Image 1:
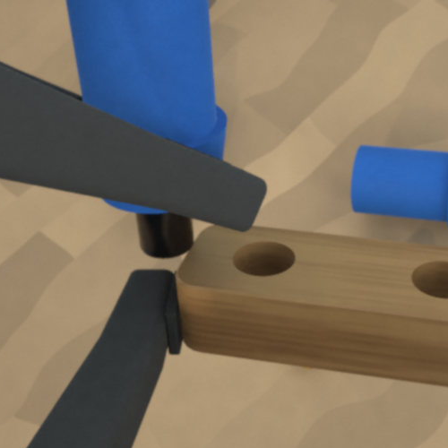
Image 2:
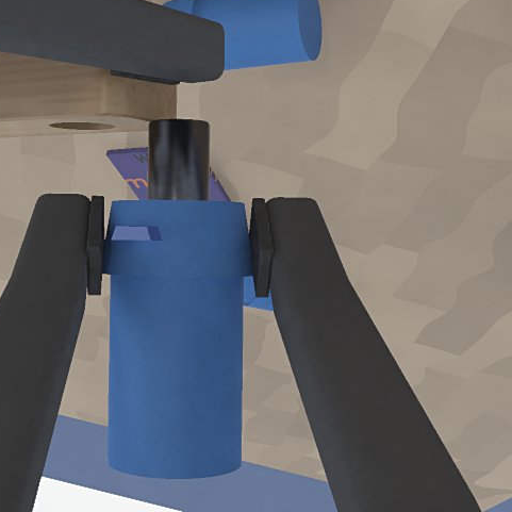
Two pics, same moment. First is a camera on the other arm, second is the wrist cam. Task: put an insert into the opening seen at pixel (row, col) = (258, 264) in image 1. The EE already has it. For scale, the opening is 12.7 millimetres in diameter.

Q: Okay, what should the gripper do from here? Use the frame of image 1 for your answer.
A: Shift the insert 1.9 cm right and 0.8 cm toward the camera. Then guide it straight in.
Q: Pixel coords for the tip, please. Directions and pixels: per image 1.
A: (167, 244)
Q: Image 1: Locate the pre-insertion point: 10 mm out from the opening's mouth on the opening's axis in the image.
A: (262, 215)
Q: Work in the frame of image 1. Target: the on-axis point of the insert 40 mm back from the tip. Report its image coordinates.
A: (144, 56)
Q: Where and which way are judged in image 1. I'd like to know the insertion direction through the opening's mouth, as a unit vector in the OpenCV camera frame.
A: [0.00, 0.83, 0.56]
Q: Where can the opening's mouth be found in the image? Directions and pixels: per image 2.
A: (82, 126)
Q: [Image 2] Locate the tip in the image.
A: (179, 122)
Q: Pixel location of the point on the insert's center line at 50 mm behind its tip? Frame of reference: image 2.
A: (175, 401)
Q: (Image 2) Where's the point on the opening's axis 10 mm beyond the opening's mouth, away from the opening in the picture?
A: (81, 178)
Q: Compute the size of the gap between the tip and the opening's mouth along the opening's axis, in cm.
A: 0.0 cm
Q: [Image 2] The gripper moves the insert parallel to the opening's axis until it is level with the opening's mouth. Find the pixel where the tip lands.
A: (179, 121)
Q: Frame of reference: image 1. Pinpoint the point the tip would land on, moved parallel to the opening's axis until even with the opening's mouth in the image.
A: (167, 245)
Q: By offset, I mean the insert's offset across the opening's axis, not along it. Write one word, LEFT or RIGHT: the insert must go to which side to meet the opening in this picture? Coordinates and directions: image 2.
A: LEFT
